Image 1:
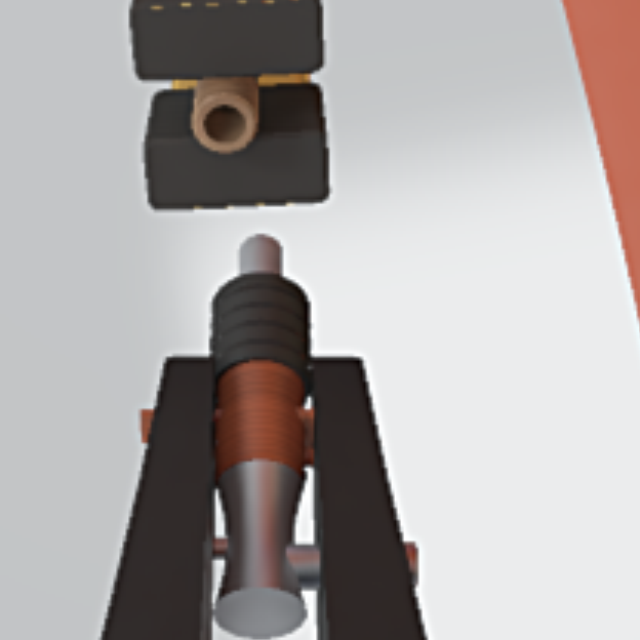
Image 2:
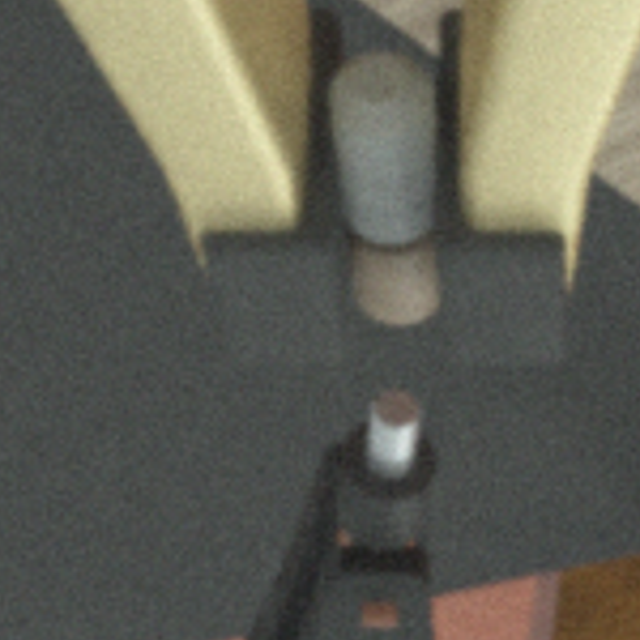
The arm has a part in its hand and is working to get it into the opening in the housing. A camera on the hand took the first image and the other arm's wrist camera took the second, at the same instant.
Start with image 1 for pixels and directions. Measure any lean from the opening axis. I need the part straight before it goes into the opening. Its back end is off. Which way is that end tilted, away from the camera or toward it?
Away from the camera.
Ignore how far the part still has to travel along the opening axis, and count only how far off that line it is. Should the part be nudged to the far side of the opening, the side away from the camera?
No
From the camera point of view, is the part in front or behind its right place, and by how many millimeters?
Behind, 1.5 mm
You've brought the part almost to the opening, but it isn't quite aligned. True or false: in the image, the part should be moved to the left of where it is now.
True
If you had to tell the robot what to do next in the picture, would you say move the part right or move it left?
I'd say move it left.
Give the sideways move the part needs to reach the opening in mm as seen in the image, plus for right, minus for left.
-3.8 mm
